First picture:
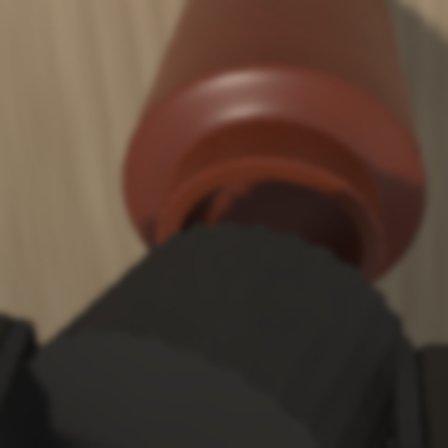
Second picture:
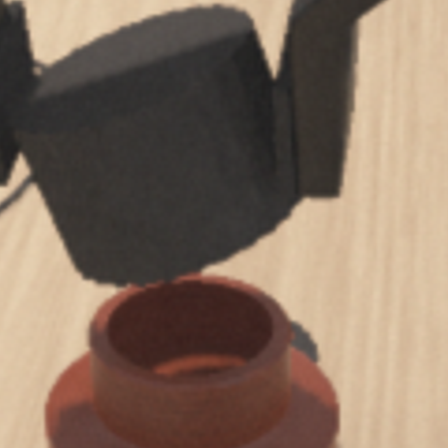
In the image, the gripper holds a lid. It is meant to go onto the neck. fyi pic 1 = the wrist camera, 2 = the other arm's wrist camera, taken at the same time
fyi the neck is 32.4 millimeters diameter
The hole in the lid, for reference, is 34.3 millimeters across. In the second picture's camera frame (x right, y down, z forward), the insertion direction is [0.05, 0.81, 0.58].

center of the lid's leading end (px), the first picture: [267, 343]
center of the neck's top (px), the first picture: [269, 251]
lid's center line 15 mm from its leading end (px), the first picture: [216, 411]
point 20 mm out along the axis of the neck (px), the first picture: [263, 334]
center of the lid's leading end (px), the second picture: [189, 216]
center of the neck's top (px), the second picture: [189, 326]
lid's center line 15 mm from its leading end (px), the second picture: [153, 130]
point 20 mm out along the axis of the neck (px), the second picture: [187, 217]
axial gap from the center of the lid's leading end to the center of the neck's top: 21 mm
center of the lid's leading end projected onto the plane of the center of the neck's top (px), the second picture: [191, 329]
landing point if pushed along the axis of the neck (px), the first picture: [272, 256]
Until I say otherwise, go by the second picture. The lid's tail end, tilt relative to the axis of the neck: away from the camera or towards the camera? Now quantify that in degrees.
5° away
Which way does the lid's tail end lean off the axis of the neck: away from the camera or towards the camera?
away
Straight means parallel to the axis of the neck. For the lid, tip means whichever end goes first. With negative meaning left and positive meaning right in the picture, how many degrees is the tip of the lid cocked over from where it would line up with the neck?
19°
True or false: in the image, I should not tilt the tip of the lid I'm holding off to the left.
False
